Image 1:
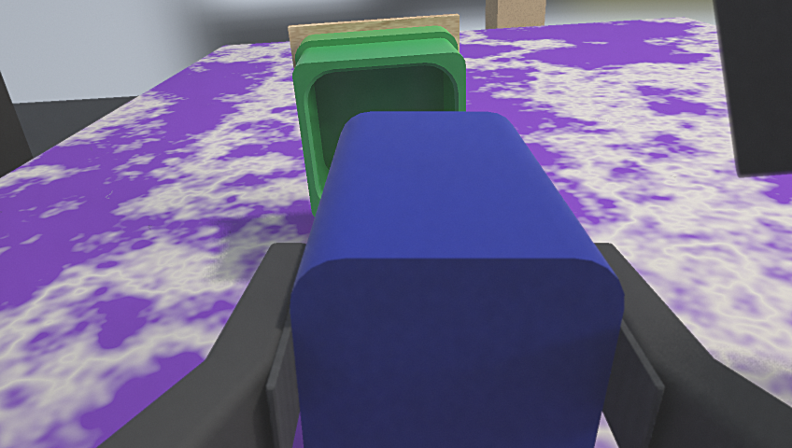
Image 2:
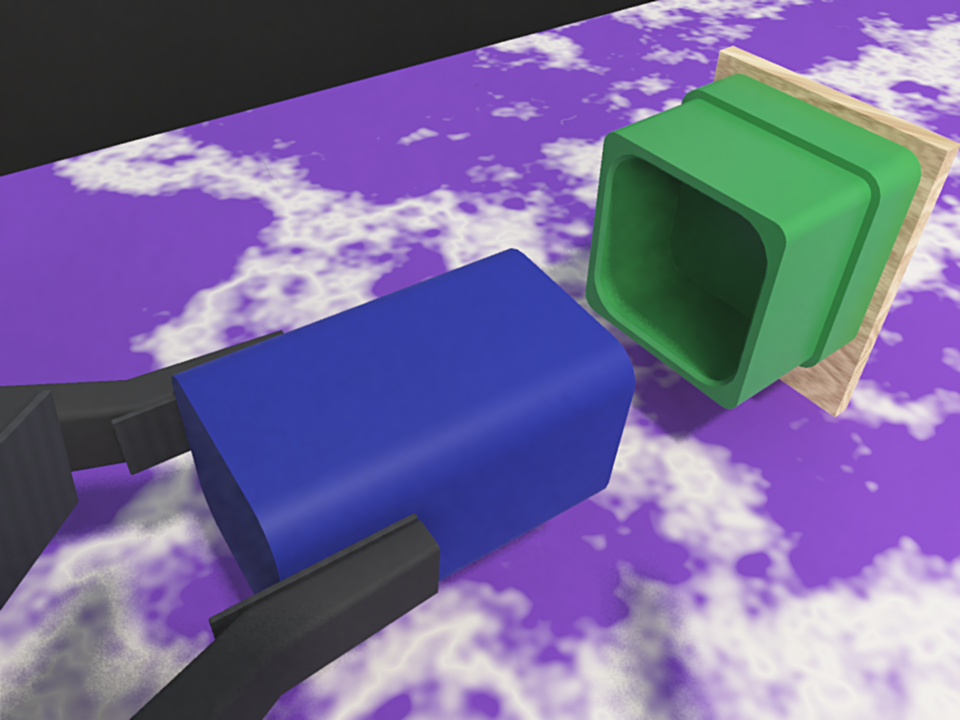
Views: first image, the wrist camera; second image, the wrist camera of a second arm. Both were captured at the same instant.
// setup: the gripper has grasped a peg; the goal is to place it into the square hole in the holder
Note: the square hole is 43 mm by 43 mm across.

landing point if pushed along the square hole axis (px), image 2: (698, 291)
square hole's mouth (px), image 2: (670, 273)
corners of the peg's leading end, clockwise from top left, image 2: (502, 233), (642, 362), (603, 504), (488, 378)
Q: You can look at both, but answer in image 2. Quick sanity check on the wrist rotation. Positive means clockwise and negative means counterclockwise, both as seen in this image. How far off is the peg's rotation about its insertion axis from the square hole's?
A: 3.5°
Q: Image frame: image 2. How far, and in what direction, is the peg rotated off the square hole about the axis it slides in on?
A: 3.5 degrees clockwise
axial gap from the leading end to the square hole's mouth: 41.4 mm
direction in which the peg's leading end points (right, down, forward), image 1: [0.00, -0.44, 0.90]
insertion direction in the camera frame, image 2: [0.79, -0.41, 0.45]
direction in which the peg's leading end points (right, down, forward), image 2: [0.83, -0.36, 0.43]
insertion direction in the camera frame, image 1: [-0.06, -0.45, 0.89]
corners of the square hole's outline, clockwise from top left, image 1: (303, 75), (454, 64), (456, 201), (321, 211)
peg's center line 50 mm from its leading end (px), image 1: (443, 321)
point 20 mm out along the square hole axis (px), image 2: (604, 307)
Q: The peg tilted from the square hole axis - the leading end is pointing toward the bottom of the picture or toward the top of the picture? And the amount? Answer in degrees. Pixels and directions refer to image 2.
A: down, 3.2°
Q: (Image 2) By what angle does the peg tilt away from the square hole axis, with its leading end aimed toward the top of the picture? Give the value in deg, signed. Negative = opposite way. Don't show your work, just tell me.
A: -3.2
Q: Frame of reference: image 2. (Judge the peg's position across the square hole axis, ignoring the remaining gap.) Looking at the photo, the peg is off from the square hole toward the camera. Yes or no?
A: Yes
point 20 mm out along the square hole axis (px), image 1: (387, 165)
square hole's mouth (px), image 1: (384, 141)
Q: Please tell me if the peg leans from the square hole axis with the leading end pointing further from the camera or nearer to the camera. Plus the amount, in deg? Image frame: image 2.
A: nearer, 1.1°
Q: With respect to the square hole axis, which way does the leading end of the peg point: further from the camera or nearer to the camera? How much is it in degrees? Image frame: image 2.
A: nearer, 1.1°
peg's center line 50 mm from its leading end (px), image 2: (319, 480)
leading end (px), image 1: (426, 195)
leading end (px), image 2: (553, 371)
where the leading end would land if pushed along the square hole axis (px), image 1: (412, 139)
